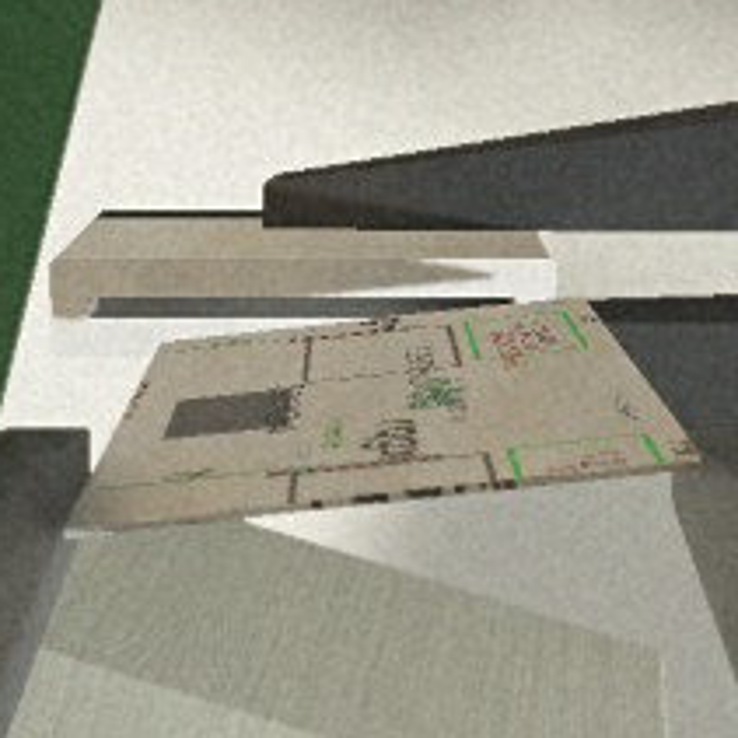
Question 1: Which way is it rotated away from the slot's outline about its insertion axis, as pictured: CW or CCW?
CCW
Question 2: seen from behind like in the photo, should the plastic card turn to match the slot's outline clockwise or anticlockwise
clockwise
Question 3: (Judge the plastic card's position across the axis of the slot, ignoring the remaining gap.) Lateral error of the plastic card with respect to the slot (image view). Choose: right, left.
Right
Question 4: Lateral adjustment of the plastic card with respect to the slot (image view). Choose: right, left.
Left
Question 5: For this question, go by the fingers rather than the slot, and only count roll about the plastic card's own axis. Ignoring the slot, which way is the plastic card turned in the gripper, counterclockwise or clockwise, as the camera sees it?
It's turned counterclockwise in the gripper.
